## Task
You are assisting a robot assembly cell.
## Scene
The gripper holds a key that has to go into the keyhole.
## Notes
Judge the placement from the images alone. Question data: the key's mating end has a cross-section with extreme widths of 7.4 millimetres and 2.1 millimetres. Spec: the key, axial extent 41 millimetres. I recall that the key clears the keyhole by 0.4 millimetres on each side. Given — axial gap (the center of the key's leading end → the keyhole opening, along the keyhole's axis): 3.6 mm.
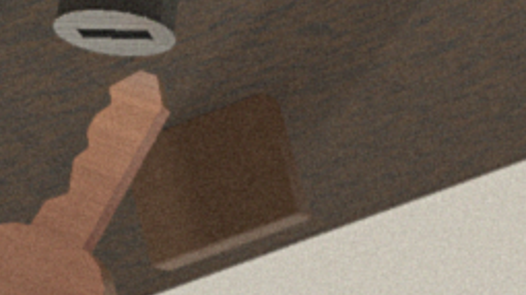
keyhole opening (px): [115, 33]
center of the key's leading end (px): [152, 77]
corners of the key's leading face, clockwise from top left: [140, 70], [156, 76], [164, 83], [148, 78]
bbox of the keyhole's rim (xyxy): [75, 27, 154, 39]
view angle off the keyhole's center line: 69 degrees
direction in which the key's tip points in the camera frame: [0.40, -0.85, 0.34]
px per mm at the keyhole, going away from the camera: 3.2
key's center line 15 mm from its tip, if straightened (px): [135, 203]
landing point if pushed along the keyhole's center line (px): [156, 47]
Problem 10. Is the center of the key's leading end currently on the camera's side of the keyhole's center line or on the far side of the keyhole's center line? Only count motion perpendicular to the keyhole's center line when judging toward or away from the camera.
far side
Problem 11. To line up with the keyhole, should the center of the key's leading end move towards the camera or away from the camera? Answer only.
towards
